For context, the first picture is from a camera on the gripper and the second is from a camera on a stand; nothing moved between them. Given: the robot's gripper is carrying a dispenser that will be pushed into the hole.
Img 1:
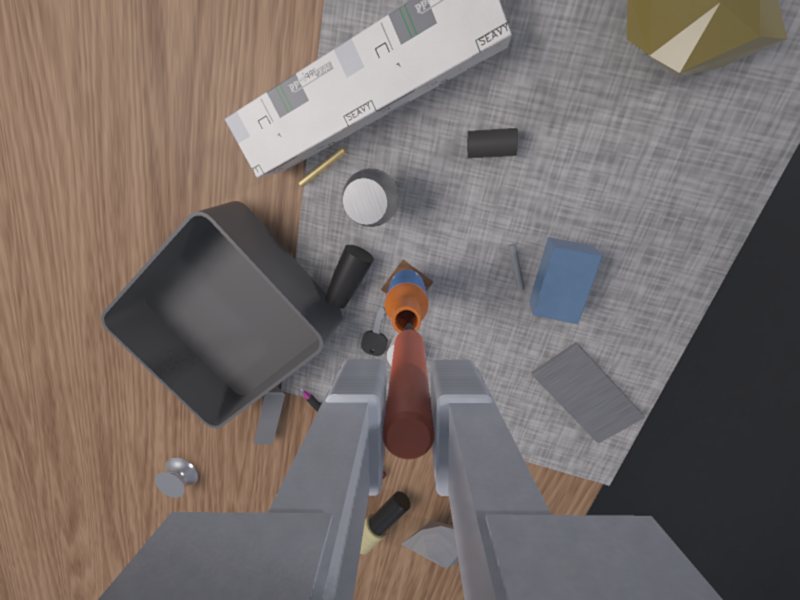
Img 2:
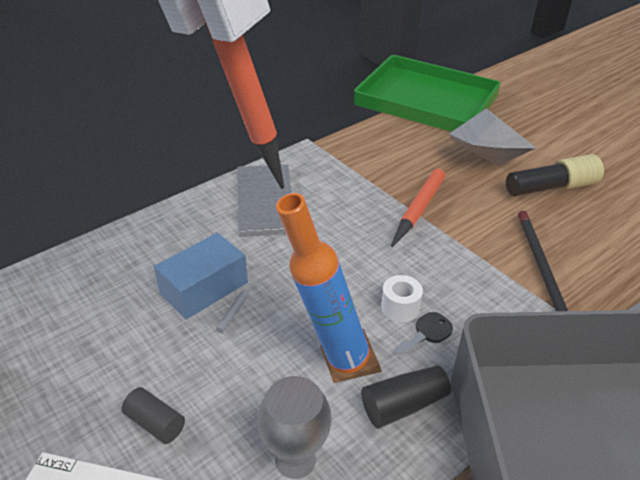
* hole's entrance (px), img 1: [406, 320]
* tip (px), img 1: [409, 325]
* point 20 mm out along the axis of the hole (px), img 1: [406, 331]
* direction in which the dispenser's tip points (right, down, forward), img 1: [0.02, -0.18, 0.98]
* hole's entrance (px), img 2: [290, 202]
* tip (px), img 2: [282, 187]
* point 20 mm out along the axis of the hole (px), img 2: [277, 170]
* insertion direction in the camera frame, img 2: [0.24, 0.68, 0.69]
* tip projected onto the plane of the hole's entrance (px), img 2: [288, 201]
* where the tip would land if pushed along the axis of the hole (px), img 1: [409, 321]

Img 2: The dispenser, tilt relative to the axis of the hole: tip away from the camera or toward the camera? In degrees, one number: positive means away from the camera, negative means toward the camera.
0

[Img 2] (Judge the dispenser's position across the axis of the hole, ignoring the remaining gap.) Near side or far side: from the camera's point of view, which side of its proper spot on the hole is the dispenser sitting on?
Far side

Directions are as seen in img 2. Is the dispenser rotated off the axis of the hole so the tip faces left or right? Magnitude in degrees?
1 degree left
